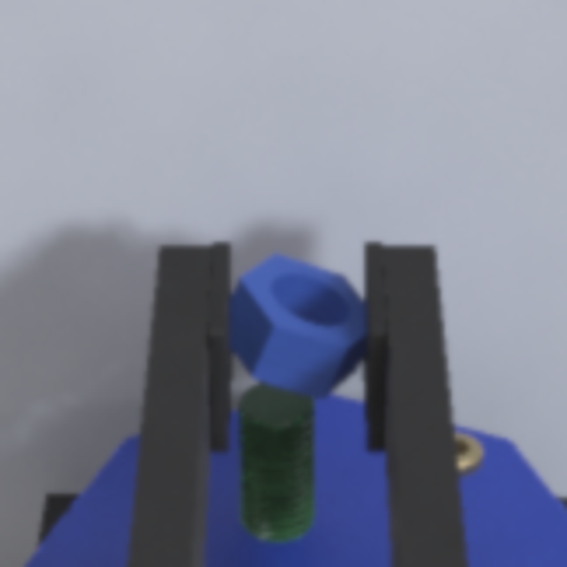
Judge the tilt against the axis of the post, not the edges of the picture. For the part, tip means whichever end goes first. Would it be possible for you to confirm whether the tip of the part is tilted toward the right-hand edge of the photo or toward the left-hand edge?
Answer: It is tilted toward the left-hand edge.

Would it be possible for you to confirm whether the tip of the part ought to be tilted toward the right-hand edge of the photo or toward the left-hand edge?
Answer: It ought to be tilted toward the right-hand edge.

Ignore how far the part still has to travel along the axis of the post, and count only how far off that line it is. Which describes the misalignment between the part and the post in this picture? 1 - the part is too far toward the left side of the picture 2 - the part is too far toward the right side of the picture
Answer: 2

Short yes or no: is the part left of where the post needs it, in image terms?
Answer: No

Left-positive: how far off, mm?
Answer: -1 mm
